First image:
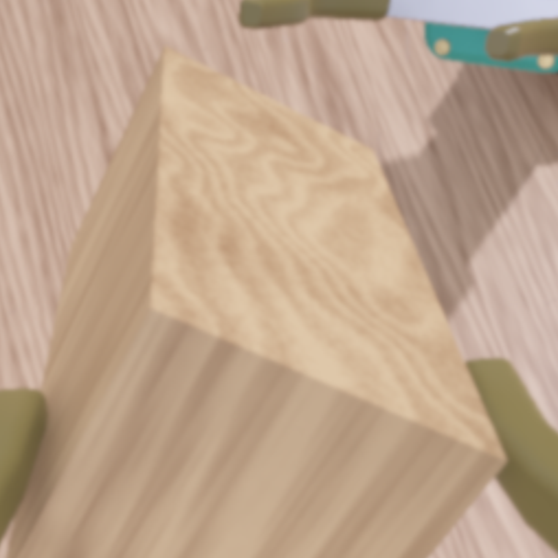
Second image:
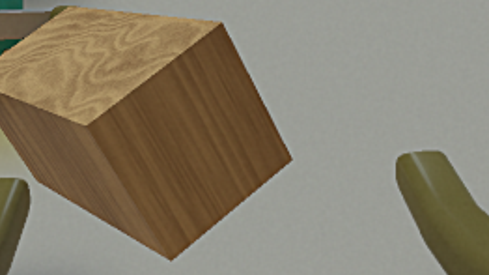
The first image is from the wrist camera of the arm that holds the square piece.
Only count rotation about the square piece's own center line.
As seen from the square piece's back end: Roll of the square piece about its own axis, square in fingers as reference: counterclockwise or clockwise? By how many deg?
31° clockwise
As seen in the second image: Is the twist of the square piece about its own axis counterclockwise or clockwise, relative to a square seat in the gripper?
Counterclockwise
